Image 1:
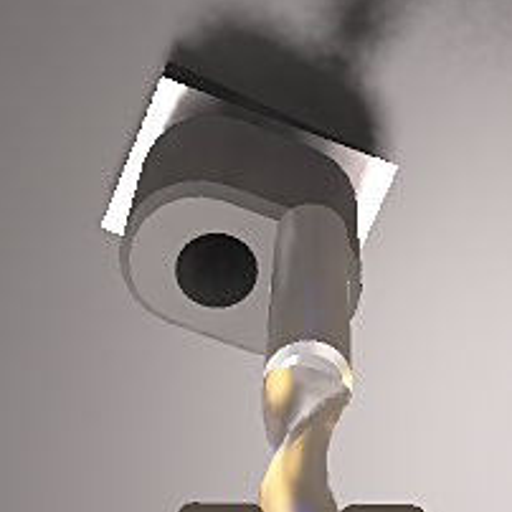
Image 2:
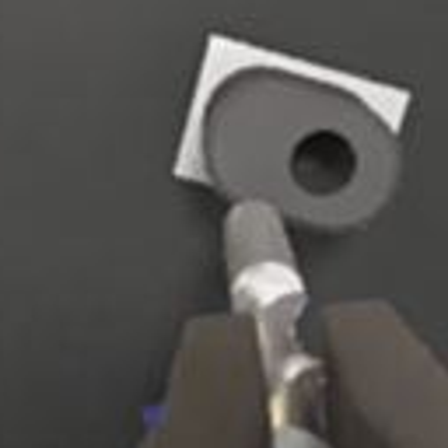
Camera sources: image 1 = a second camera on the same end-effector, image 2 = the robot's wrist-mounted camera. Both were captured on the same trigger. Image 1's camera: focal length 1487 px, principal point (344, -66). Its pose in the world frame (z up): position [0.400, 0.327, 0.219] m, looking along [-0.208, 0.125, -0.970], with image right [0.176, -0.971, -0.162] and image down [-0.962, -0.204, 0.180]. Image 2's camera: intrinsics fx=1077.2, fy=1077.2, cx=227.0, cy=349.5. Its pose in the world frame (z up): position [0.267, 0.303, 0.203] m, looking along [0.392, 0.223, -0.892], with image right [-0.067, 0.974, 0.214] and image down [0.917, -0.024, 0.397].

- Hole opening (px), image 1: (216, 270)
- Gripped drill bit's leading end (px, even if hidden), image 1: (311, 234)
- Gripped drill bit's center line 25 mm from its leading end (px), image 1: (309, 327)
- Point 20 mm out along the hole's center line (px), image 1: (205, 345)
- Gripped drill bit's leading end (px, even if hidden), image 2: (252, 227)
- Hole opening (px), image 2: (323, 163)
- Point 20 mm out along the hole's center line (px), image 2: (337, 188)
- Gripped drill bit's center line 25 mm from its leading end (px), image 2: (262, 271)
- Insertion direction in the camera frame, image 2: [-0.03, -0.36, 0.93]
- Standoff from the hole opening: 6 mm
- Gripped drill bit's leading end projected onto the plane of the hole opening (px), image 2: (250, 219)
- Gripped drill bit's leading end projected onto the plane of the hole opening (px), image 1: (311, 215)
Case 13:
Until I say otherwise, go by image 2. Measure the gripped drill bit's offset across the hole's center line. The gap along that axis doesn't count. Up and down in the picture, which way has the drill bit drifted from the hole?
Down
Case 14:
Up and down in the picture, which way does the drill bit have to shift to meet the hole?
Up
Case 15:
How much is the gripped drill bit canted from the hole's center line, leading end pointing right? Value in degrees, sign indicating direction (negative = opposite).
0
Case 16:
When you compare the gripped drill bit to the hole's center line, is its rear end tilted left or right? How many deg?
0°
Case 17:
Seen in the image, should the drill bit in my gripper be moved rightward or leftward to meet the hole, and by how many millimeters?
Rightward, 12 mm
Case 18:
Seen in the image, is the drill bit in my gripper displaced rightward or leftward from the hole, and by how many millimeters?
Leftward, 12 mm
